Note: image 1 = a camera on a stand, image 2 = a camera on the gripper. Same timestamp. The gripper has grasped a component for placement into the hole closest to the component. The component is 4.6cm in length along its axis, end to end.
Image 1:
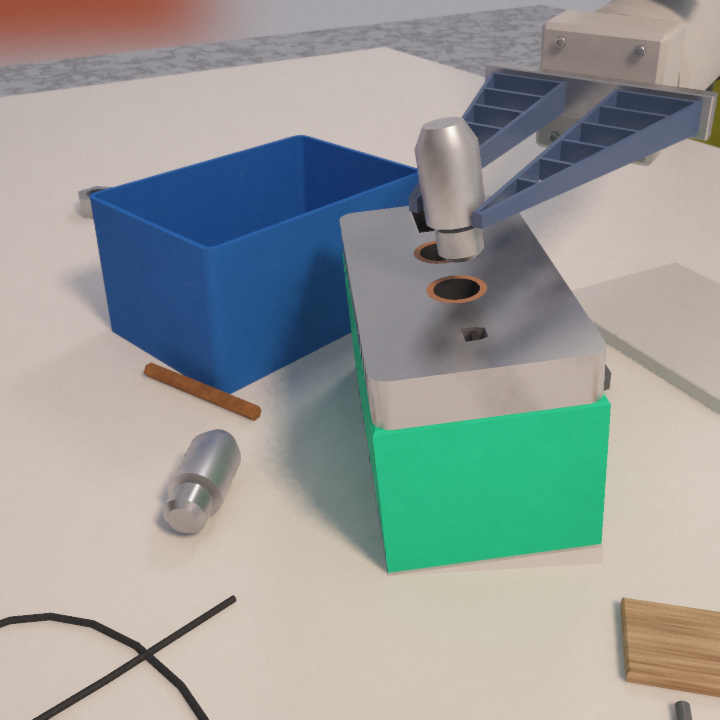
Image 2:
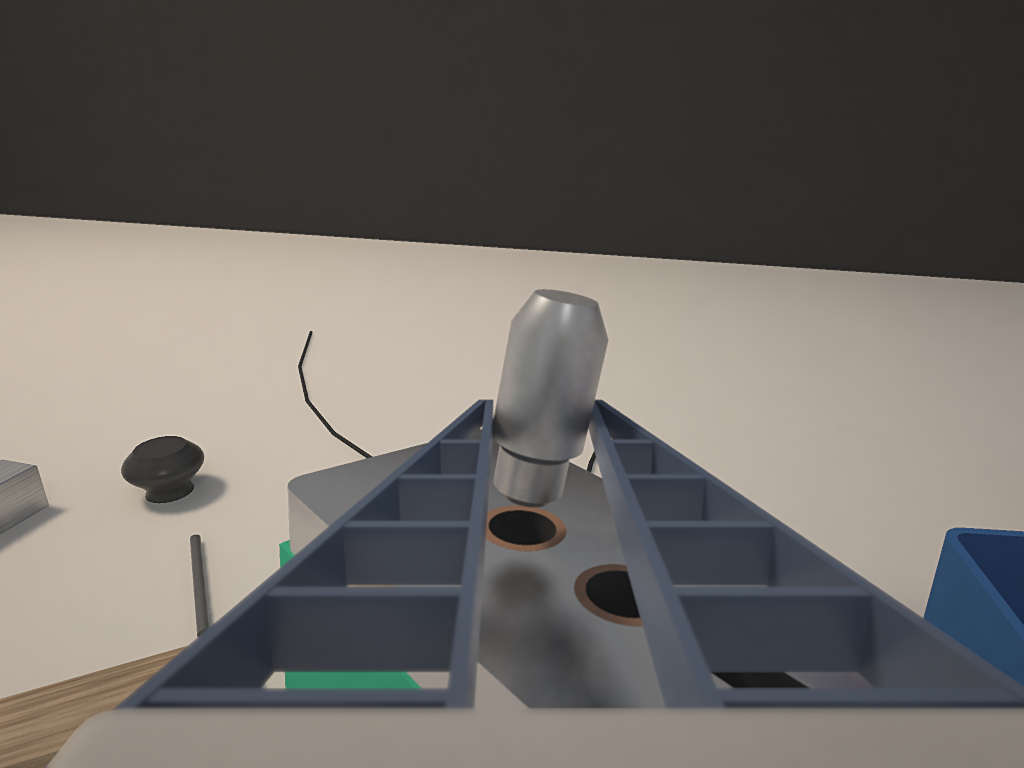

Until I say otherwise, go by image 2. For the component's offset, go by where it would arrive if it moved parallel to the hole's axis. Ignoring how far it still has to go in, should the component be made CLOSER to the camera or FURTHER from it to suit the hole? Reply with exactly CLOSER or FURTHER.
FURTHER

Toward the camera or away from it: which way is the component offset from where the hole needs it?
Toward

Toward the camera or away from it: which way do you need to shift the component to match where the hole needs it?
Away

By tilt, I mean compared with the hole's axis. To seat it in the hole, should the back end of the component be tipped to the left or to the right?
left

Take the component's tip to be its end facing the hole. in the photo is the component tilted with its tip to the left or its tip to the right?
left
